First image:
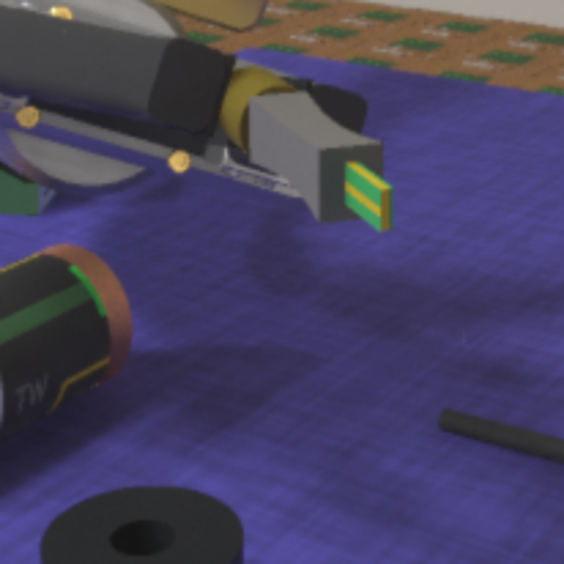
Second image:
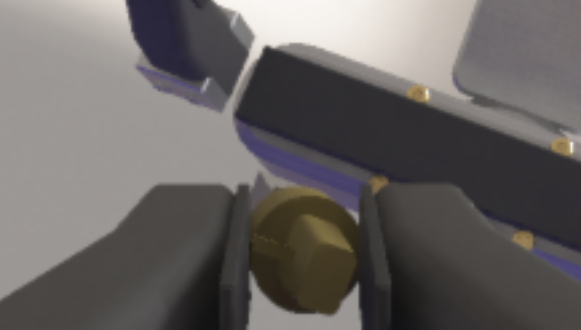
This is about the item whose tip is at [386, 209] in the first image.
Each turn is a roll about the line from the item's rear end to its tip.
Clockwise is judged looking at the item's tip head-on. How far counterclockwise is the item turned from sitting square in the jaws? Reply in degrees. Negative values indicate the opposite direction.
20.8
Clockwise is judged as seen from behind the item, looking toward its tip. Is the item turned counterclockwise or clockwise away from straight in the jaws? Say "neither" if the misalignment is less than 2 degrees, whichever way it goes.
Clockwise
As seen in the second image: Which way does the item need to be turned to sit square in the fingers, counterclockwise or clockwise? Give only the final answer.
Counterclockwise
